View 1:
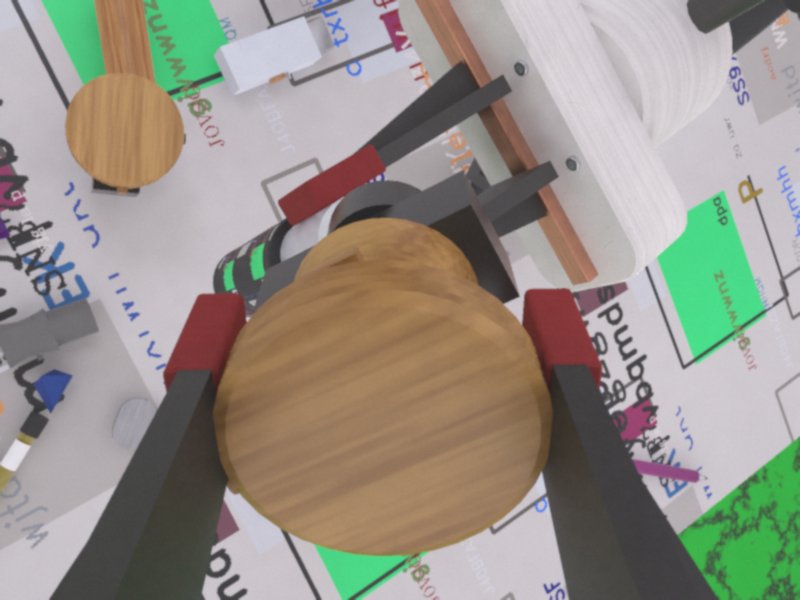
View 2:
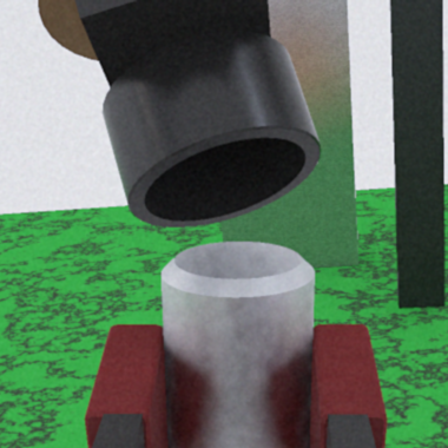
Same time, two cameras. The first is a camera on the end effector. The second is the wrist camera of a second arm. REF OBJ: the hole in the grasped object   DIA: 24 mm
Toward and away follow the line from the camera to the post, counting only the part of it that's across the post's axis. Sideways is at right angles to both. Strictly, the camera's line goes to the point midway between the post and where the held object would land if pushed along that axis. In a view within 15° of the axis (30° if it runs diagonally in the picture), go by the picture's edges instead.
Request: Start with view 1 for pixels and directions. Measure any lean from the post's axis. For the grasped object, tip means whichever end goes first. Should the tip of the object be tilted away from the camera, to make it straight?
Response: No
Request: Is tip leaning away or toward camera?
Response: away
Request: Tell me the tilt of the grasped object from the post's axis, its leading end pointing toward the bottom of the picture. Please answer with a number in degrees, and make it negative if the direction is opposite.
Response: -23
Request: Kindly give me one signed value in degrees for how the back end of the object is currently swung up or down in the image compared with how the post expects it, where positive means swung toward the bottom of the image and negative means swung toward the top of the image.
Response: +23°
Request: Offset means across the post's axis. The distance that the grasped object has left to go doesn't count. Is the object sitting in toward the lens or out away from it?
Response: out
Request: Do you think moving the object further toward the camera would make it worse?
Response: No
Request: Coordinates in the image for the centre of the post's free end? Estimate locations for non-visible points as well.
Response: (363, 237)
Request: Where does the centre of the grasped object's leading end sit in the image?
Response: (386, 235)
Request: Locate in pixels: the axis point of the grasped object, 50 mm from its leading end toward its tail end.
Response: (384, 348)
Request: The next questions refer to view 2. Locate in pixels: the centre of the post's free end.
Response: (237, 259)
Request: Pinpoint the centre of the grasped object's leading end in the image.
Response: (225, 182)
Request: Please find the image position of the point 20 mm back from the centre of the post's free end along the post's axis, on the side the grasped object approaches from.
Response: (236, 122)
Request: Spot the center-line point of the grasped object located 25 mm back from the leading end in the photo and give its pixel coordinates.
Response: (179, 34)
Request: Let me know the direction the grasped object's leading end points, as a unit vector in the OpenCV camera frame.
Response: [0.27, 0.93, -0.24]
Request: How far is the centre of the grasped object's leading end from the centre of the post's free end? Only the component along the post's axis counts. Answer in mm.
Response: 11.8 mm
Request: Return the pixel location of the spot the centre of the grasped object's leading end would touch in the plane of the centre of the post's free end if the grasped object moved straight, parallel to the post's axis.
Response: (226, 261)
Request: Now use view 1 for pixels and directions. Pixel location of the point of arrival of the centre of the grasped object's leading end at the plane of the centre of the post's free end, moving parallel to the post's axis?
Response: (369, 241)
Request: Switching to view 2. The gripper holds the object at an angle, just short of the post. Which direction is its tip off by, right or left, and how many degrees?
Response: Right, 16 degrees
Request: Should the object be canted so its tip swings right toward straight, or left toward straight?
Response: Left
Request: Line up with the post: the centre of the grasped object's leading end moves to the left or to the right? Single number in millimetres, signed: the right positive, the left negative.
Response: +1.7
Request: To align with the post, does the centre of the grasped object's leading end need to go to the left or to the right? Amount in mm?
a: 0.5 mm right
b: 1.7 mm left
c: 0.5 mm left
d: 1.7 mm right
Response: d
